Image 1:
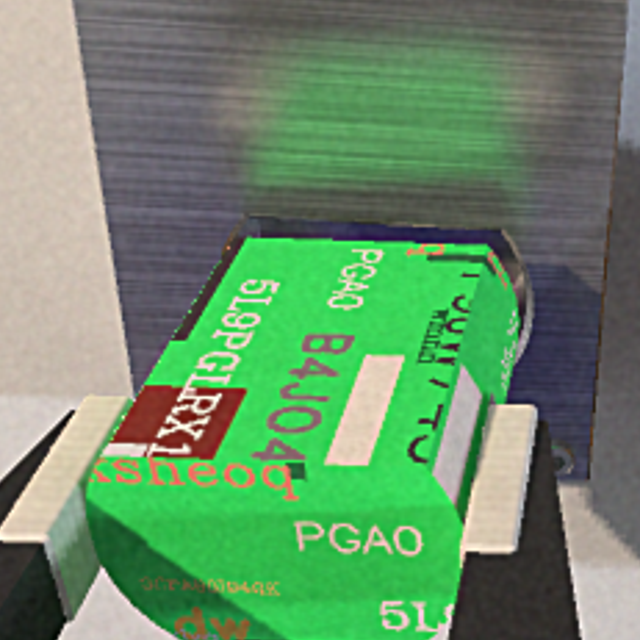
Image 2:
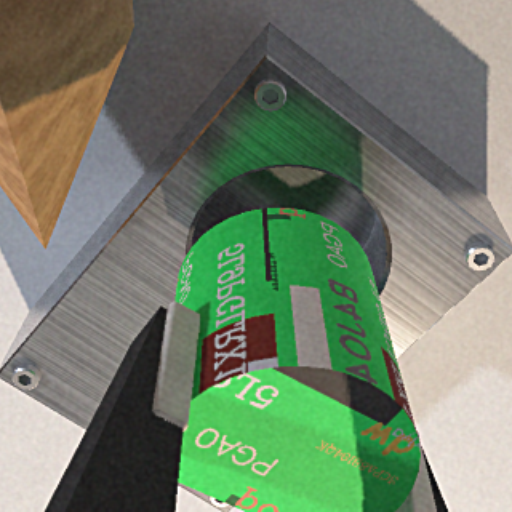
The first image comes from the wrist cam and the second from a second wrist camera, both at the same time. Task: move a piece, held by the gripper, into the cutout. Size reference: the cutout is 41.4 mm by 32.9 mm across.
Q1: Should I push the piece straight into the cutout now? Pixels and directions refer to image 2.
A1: No. Tilt the piece's rear end 4° left and 3° toward the camera, pivoting on its leading end. Twist it 4° clockwise, as seen from its rear end. Shift the piece 2.6 mm right and 2.9 mm toward the camera. Then push it straight in.
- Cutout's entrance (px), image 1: (376, 303)
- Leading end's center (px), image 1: (369, 314)
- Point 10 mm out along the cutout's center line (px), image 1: (366, 346)
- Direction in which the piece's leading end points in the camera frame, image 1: [0.05, -0.52, 0.85]
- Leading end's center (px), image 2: (275, 292)
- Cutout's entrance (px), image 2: (288, 257)
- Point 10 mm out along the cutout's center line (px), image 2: (288, 285)
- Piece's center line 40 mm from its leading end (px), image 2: (288, 456)
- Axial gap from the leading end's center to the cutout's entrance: 8.3 mm
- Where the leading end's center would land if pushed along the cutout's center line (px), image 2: (276, 269)
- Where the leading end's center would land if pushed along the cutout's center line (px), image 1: (377, 280)
